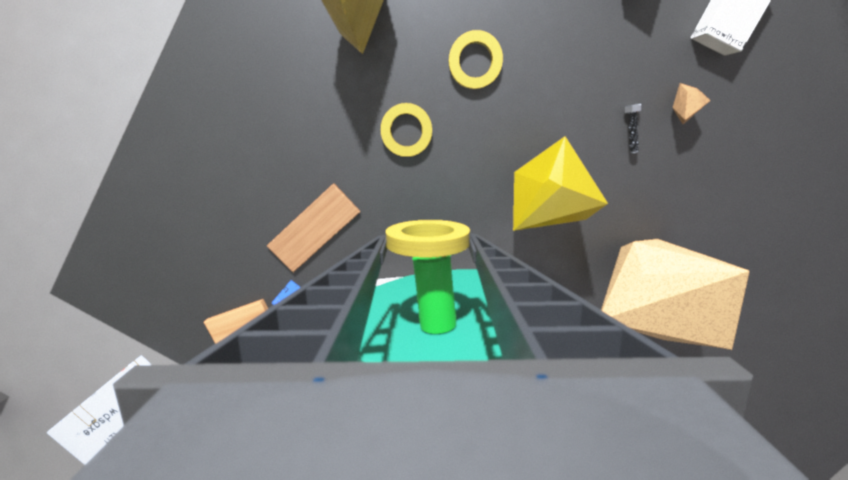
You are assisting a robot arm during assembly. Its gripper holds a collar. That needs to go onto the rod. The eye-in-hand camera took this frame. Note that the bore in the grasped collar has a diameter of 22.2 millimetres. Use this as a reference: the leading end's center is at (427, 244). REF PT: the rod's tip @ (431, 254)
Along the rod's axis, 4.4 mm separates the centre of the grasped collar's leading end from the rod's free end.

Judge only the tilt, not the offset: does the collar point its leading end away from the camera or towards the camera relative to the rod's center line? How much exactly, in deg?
Away, 2°
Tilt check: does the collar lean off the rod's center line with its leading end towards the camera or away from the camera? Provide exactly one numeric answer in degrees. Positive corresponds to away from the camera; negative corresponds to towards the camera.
2
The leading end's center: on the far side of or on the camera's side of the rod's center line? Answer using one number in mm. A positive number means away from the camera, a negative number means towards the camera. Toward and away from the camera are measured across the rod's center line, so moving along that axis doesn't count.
0.1
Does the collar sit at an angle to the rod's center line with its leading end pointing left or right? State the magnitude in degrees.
Left, 5°
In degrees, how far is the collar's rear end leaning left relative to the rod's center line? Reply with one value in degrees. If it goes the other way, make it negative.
-5
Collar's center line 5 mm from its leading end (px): (427, 233)
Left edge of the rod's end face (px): (414, 255)
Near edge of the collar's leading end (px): (429, 257)
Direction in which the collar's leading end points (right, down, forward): [0.02, 0.96, 0.28]
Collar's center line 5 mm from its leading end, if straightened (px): (426, 233)
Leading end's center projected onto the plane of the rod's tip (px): (428, 254)
